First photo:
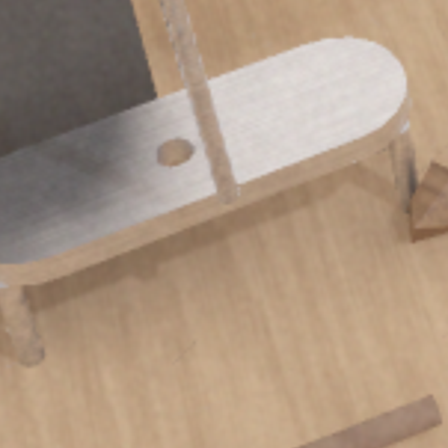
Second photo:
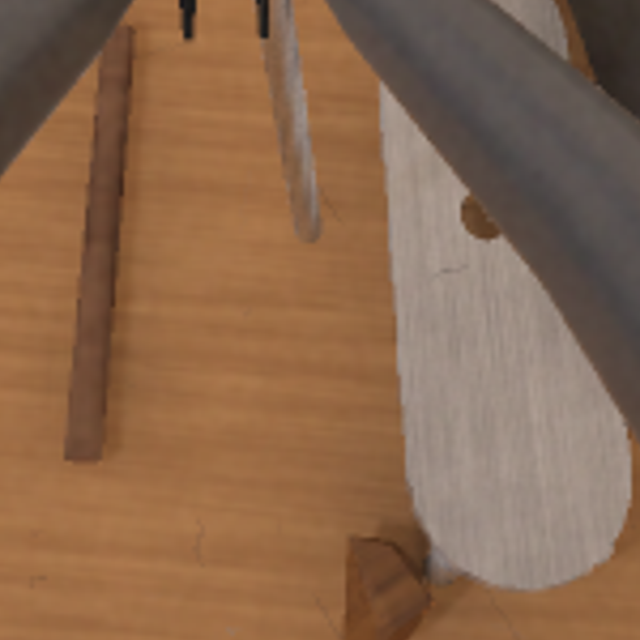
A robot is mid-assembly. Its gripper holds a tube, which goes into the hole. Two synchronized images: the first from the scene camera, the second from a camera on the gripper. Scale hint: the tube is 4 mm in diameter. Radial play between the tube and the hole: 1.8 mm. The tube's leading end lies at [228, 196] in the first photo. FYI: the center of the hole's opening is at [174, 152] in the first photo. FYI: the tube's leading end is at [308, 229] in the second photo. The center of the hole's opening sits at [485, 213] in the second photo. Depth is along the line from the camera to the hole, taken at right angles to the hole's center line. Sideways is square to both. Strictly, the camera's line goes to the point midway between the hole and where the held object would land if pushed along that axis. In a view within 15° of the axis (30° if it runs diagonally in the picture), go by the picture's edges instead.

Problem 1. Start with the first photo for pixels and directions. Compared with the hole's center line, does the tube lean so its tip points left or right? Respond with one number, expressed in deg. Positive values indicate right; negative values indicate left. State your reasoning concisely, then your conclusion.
Tip at [228, 196]
50 mm back along its center line: [174, 8]
If it were straight, that would be at [179, 0]
The difference has a component of 6.9 px left
At about 5.96 px/mm, that's 6.9 / 5.96 = 1.2 mm
Its top leans asin(1.2 / 50) = 1° that way, so its tip points right
Answer: 1
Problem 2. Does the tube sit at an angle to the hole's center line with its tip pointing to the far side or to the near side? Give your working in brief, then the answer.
Tip at [228, 196]
50 mm back along its center line: [174, 8]
If it were straight, that would be at [179, 0]
The difference has a component of 6.5 px to the near side
At about 3.76 px/mm, that's 6.5 / 3.76 = 1.7 mm
Its top leans asin(1.7 / 50) = 2° that way, so its tip points to the far side
Answer: far side
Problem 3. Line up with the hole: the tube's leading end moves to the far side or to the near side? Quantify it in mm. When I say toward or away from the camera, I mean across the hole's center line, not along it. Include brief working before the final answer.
The first photo: tip at [228, 196], hole at [174, 152]
The second photo: tip at [308, 229], hole at [485, 213]
Let g be the gap along the axis, d the offset away from the first photo's camera, and s the offset to the right in the first photo
s ≈ 7.7 mm
In the first photo it looks -10.6 mm out along the axis: 0.72 g + 0.7 d - 0.01 s = -10.6
In the second photo it looks -23.4 mm across the axis (right is positive): 0.97 d + 0.23 s = -23.4
Solving: g = 10.6 mm, d = -25.9 mm
Answer: far side, 25.9 mm
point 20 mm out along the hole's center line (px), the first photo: [155, 80]
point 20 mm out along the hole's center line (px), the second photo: [497, 170]
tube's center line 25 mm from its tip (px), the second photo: [298, 167]
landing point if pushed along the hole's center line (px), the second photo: [309, 249]
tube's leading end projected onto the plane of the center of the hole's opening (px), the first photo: [238, 233]
